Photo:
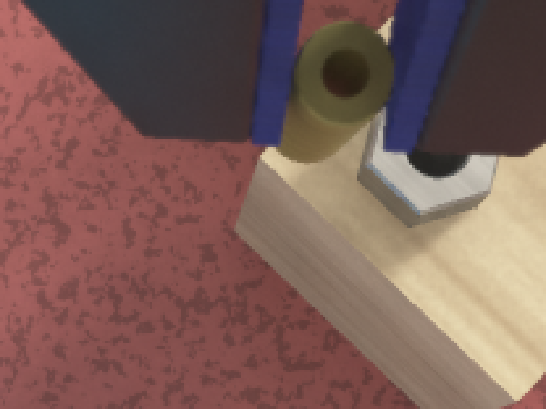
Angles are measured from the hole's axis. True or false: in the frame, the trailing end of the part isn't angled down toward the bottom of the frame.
False

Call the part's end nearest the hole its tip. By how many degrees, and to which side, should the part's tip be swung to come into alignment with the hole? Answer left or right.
3 degrees, right

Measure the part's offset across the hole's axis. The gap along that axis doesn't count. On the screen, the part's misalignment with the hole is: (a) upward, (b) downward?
(b) downward

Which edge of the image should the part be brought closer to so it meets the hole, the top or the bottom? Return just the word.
top

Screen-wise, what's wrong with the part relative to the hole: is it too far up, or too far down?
It's too far down on the screen.

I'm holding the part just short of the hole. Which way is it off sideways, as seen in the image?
Left.

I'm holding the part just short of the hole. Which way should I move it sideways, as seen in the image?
Right.

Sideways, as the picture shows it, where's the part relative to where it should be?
Too far left
